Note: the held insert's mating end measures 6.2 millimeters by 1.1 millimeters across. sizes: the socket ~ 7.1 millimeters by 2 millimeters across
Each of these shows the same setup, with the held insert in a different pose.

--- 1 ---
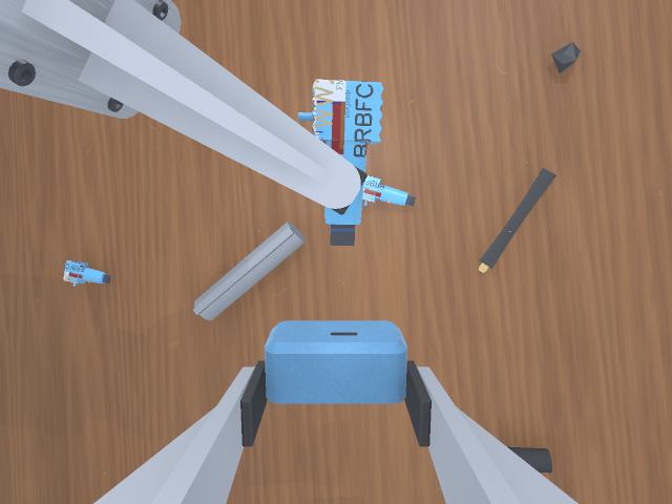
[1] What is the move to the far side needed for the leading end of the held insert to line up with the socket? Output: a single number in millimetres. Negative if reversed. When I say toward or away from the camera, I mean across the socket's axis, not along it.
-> 1.3
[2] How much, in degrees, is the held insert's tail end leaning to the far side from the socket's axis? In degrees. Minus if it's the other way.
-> 2
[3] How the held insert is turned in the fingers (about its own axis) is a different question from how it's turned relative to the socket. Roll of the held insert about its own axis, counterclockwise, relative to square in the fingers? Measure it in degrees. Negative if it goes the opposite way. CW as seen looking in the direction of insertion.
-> 5
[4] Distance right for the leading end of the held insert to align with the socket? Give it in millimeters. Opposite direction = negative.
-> 0.5
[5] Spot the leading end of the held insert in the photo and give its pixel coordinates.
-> [342, 245]
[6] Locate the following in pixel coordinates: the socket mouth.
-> [344, 333]
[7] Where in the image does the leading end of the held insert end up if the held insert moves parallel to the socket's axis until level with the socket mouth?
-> [342, 335]
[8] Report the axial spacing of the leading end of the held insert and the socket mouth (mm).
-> 24.6 mm

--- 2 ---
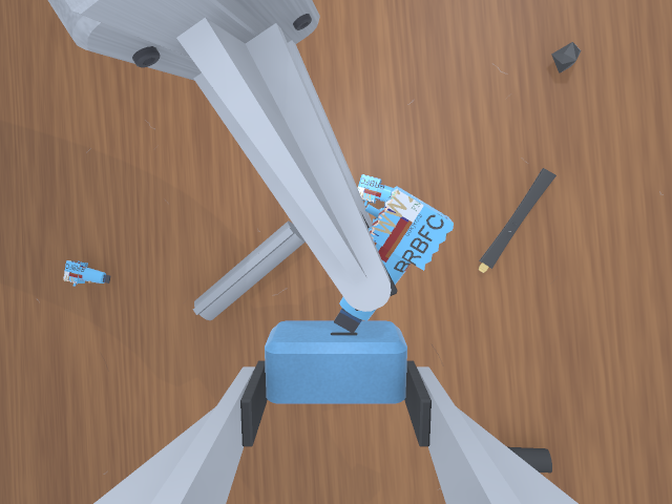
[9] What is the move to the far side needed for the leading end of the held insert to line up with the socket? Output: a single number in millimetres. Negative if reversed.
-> 0.1
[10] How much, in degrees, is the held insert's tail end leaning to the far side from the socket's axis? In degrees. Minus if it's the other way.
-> -8
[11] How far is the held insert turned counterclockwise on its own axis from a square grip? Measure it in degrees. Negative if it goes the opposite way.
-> 0
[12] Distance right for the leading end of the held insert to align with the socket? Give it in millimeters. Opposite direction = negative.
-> 0.1
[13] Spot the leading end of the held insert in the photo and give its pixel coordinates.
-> [343, 327]
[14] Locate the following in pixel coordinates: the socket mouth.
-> [344, 333]
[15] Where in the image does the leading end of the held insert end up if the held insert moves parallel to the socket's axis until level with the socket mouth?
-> [343, 334]
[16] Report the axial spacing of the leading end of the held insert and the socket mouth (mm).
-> 2.0 mm

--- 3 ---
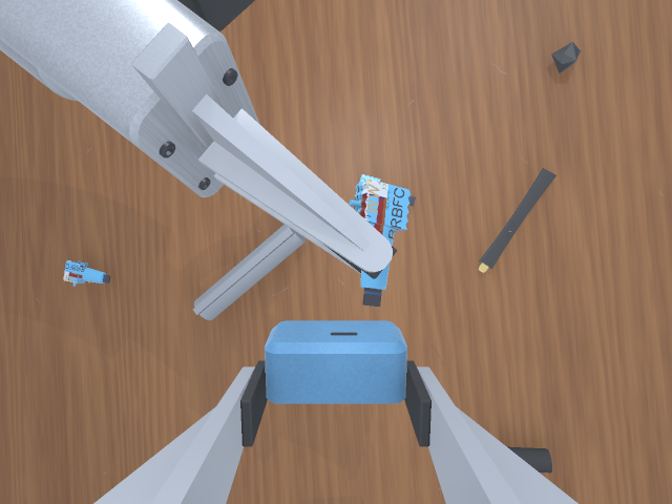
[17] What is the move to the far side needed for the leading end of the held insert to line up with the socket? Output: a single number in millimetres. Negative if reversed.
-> -19.1
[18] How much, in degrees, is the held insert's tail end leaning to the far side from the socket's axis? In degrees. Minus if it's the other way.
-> 18
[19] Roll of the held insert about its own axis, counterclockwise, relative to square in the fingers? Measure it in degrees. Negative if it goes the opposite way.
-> 26
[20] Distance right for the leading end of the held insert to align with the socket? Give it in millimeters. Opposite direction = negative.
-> -7.9
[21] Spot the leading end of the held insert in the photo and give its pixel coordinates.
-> [371, 306]
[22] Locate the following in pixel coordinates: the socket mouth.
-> [344, 333]
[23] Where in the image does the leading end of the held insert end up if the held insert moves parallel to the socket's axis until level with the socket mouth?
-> [371, 310]
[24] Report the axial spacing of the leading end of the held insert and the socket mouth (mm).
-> 1.6 mm

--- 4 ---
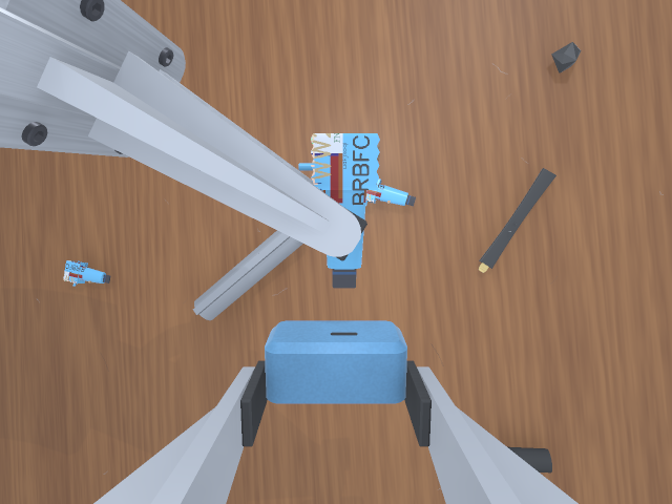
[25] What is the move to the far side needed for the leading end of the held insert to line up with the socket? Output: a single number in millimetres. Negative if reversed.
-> 0.0
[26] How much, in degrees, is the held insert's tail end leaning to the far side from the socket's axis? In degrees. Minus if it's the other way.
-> 0
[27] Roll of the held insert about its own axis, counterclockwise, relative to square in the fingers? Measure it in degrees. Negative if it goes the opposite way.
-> 0
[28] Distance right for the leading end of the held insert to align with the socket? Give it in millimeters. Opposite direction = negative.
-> 0.0
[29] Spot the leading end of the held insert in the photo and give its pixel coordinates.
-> [344, 287]
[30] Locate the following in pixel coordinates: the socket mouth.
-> [344, 333]
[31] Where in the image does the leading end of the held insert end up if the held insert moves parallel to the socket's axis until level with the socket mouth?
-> [344, 333]
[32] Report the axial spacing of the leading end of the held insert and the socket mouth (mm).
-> 13.0 mm
